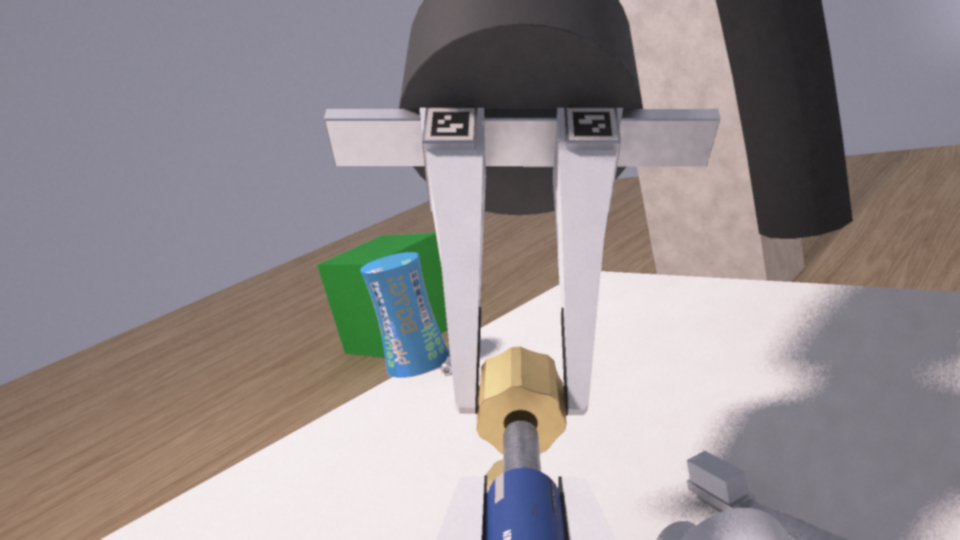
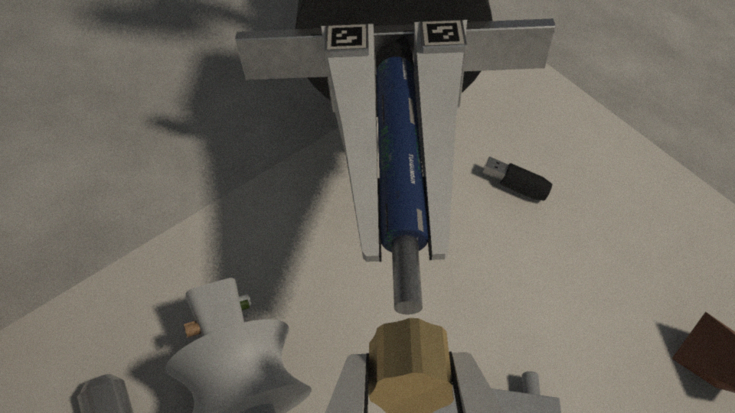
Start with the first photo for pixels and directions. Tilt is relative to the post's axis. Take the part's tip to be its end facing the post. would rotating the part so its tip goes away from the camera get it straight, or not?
no
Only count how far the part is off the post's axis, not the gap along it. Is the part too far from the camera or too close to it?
Too far from the camera, by 2.1 mm.
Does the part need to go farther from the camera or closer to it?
Closer to the camera, by 2.1 mm.
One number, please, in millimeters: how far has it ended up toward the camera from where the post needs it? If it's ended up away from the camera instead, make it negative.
-2.1 mm
